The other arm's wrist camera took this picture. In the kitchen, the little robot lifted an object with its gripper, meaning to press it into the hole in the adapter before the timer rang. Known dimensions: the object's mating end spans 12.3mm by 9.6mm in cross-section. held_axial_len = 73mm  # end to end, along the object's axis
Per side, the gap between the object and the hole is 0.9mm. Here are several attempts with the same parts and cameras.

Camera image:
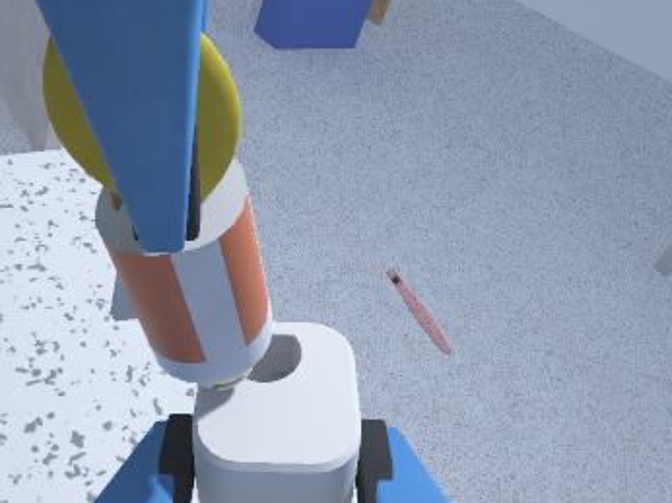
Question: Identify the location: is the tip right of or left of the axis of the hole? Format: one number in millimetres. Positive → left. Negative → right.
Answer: 7.8

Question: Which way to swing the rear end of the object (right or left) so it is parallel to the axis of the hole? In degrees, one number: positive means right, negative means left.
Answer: 7.5

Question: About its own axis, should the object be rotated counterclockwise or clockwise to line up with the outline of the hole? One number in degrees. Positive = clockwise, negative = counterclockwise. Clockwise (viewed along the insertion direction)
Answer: 3.7

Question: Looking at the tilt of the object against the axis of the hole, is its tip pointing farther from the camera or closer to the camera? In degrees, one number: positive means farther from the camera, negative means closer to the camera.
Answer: 11.0
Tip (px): x=222, y=359

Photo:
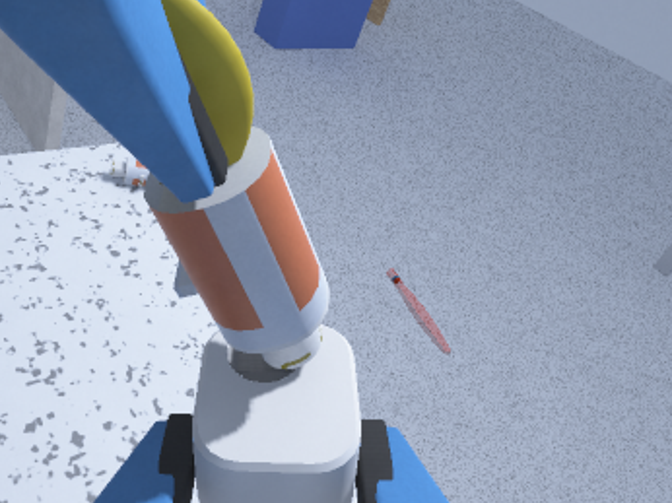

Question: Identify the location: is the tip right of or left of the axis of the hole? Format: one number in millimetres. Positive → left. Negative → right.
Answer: -5.2

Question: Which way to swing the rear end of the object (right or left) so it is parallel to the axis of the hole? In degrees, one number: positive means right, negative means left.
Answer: 18.9

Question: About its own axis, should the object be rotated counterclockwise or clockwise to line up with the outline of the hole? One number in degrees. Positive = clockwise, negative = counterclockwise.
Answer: 0.0

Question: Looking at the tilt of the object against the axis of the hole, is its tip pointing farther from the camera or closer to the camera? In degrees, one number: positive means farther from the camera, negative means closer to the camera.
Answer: 3.9
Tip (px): x=292, y=342
